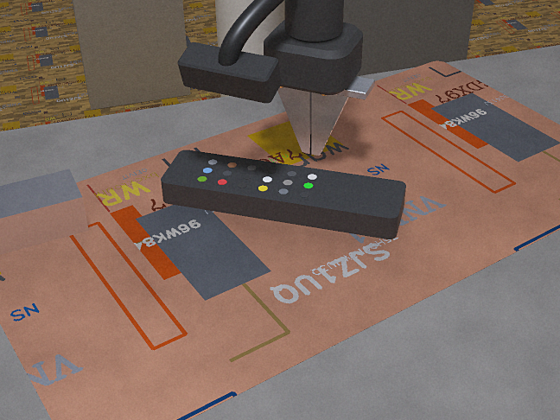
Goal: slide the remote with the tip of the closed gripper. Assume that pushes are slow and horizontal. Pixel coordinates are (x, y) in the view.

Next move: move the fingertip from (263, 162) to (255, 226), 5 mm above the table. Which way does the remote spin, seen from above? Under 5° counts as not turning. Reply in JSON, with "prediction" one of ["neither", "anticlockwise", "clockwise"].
{"prediction": "anticlockwise"}

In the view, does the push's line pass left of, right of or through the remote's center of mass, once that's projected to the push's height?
Left of it

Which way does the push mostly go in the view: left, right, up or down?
down
